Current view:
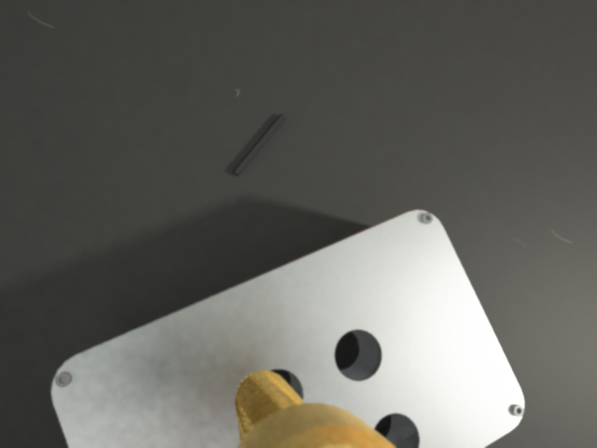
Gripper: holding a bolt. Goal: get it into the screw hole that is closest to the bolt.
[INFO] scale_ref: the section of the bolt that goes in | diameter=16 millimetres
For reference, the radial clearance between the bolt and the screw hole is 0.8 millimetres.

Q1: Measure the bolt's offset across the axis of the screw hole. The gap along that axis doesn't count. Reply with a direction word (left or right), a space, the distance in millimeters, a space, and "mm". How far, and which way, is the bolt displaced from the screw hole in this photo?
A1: left 7 mm

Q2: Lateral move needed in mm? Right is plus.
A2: 7 mm

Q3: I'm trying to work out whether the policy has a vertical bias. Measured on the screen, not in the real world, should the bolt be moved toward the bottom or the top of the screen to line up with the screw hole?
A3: Bottom

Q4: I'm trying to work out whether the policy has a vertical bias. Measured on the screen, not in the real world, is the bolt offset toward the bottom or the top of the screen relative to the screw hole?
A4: Top

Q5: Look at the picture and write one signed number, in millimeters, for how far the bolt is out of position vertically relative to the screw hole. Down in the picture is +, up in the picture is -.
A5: -4 mm
